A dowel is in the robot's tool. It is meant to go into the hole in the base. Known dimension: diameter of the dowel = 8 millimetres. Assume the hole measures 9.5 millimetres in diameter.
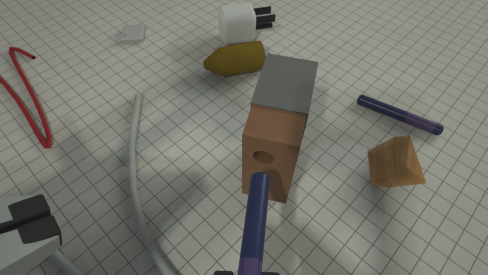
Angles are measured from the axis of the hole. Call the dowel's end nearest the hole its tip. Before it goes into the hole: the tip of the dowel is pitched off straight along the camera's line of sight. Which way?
Away from the lens

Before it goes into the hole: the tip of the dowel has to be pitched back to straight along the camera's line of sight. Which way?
Toward the lens

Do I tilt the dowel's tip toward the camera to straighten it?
Yes.

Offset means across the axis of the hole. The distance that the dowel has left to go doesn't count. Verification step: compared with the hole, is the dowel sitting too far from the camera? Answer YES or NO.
NO

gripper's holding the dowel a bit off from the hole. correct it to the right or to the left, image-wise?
to the left

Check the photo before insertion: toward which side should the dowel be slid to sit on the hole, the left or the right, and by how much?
The left, 0.9 mm

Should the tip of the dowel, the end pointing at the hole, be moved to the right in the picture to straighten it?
Yes

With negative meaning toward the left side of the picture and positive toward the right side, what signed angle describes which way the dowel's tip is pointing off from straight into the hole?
-7°

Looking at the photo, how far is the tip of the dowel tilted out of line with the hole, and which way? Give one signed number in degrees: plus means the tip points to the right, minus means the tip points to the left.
-7°
